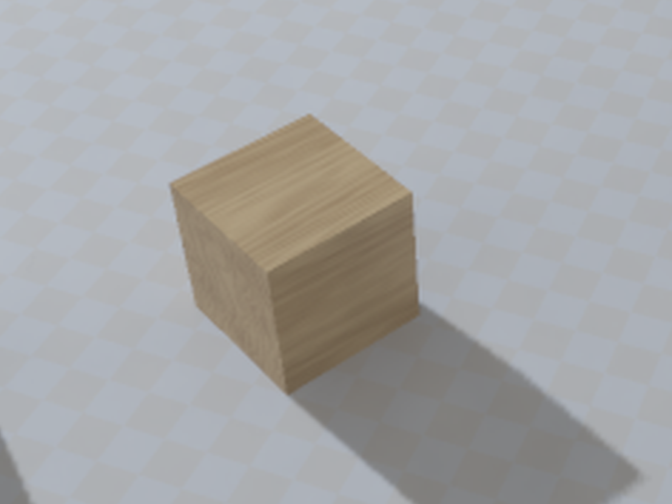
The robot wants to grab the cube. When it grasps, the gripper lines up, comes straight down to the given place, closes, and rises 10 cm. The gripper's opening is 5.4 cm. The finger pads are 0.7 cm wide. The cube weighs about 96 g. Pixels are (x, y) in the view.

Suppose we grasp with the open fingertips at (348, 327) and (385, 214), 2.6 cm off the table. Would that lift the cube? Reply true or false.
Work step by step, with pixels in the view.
Way in: clear.
The fingers overlap it by 2.8 cm from their tips.
They meet a corner or a slope.
That's too steep for friction to hold.
Answer: false
